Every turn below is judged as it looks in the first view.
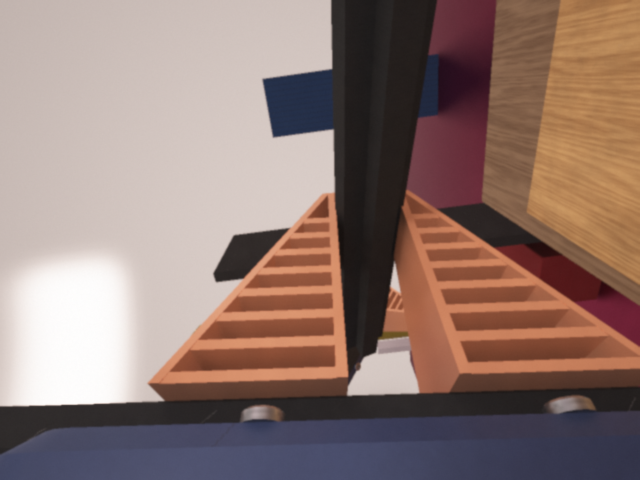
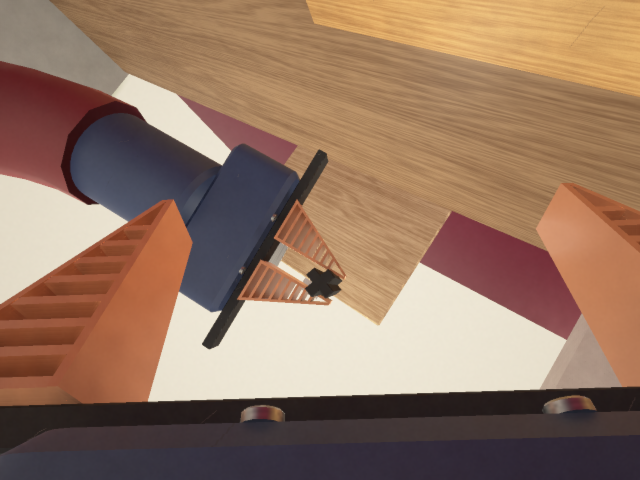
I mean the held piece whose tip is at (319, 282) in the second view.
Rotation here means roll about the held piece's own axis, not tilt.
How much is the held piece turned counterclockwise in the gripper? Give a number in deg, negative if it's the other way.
20
